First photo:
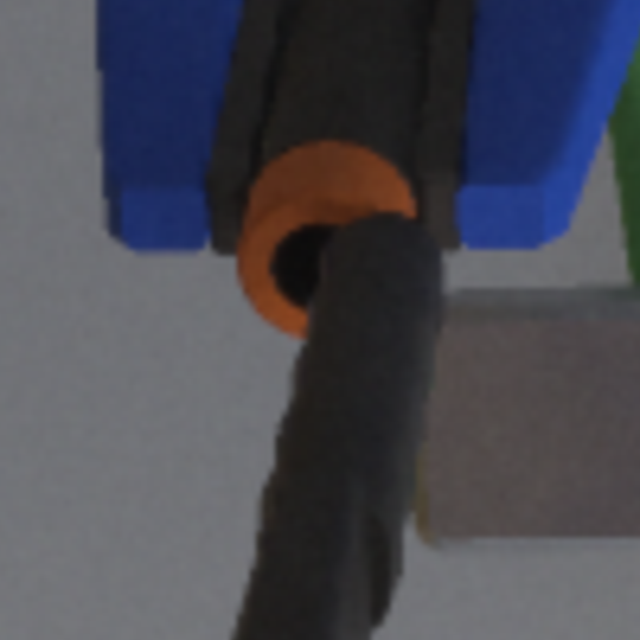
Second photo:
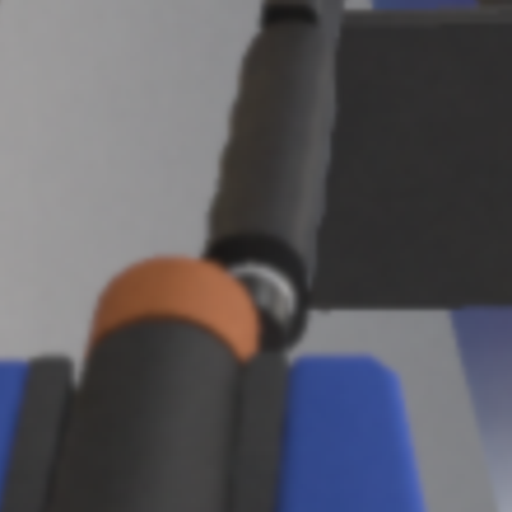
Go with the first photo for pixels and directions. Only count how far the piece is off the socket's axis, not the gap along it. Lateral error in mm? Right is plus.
3 mm
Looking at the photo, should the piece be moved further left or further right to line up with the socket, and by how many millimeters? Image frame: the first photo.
Further left, 3 mm
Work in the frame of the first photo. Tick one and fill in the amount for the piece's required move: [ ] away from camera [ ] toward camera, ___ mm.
Away from camera, 2 mm
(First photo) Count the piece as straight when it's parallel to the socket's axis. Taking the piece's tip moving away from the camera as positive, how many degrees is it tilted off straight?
4°
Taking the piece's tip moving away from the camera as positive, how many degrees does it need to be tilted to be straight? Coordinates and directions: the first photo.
-4°
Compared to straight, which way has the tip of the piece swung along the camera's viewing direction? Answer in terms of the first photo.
Away from the camera
